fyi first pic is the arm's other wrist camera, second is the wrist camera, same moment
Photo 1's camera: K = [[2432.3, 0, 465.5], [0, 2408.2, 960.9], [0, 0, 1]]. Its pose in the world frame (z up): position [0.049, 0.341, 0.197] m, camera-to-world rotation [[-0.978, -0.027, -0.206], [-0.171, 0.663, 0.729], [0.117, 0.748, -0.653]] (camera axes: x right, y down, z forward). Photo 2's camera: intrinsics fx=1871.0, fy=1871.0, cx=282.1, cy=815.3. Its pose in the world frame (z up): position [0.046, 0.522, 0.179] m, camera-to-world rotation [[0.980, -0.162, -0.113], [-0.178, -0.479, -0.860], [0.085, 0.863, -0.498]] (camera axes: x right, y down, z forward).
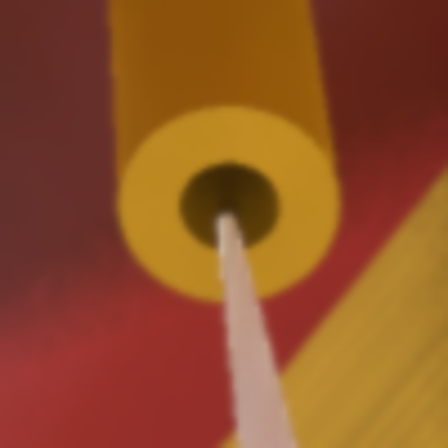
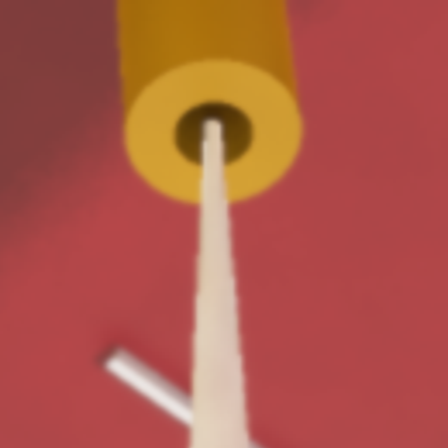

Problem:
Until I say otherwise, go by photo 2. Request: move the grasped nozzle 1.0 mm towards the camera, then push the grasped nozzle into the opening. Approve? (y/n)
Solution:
No. That move goes the wrong way. Tilt the grasped nozzle's back end 3 degrees right, pivoting on its leading end. Shift the grasped nozzle 1.0 mm away from the camera. Then slide it straight in.
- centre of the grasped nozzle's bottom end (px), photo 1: [226, 223]
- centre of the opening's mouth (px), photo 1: [229, 207]
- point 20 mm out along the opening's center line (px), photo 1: [248, 395]
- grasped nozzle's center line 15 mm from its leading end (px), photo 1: [252, 365]
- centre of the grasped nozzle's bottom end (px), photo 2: [212, 126]
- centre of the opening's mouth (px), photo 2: [213, 135]
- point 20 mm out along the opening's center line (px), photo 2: [232, 322]
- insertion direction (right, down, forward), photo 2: [-0.08, -0.86, 0.50]
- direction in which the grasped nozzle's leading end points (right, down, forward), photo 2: [-0.03, -0.86, 0.50]
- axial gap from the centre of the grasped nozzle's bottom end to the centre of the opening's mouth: 0.2 mm
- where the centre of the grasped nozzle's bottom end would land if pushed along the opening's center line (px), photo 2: [212, 124]
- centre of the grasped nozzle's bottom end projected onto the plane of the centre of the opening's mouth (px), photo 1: [226, 221]
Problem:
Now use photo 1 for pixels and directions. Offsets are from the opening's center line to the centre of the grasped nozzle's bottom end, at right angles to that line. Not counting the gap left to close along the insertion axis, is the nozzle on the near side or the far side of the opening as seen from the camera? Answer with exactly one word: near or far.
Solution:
far
